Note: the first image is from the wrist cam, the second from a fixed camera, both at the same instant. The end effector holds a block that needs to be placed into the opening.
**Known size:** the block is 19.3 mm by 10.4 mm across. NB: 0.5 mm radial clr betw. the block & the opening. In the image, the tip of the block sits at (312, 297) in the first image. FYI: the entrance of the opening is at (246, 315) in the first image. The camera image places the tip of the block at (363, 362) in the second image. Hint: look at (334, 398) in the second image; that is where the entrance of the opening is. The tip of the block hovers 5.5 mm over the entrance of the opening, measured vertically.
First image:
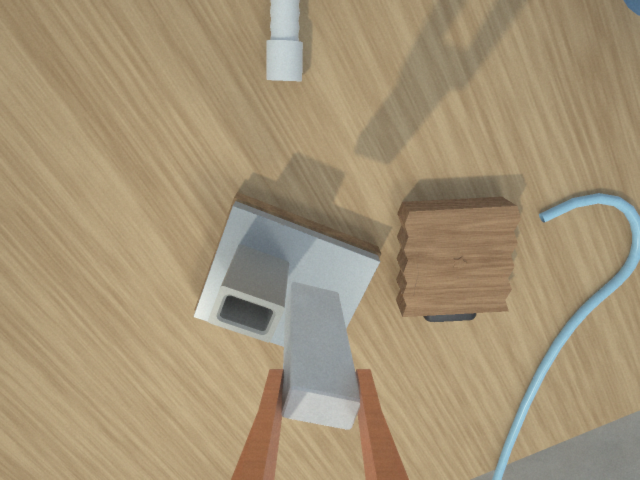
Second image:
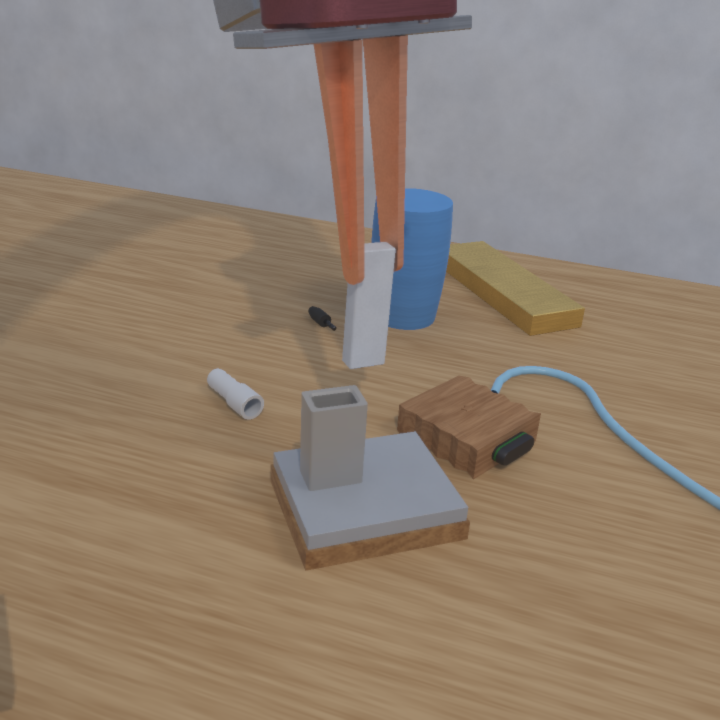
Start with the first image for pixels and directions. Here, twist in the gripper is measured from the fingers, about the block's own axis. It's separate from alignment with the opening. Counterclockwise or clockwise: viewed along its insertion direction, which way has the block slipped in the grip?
It has slipped clockwise in the grip.
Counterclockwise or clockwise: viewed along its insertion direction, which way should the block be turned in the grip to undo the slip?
It should be turned counterclockwise in the grip.
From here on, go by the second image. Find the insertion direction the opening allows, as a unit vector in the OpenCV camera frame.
[-0.05, 0.88, 0.48]
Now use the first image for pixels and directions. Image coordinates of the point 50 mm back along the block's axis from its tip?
(319, 382)
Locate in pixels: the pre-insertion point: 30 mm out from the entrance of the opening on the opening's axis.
(233, 360)
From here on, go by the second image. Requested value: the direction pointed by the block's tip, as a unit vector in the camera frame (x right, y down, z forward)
[-0.07, 0.89, 0.45]
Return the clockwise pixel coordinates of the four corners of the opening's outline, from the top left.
(310, 394), (351, 389), (358, 401), (317, 407)
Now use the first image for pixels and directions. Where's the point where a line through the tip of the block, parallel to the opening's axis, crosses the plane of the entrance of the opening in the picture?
(312, 291)
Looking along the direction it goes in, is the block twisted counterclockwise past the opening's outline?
Yes.
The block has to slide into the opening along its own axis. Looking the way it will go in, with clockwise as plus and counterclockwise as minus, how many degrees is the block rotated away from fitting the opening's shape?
-6°
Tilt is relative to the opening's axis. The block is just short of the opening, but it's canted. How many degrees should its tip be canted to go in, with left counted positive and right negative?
-2°
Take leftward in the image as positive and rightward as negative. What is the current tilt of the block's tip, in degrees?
2°
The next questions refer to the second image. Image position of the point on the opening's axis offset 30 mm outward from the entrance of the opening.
(336, 341)
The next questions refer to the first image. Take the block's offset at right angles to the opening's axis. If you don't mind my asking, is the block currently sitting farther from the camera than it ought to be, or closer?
closer
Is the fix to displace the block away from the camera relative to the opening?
Yes
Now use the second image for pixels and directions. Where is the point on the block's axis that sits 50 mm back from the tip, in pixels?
(371, 267)
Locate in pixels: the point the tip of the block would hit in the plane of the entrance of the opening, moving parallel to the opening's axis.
(362, 372)
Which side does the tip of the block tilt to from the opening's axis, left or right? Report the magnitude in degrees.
Left, 1°
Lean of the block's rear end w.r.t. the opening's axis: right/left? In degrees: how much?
Right, 1°
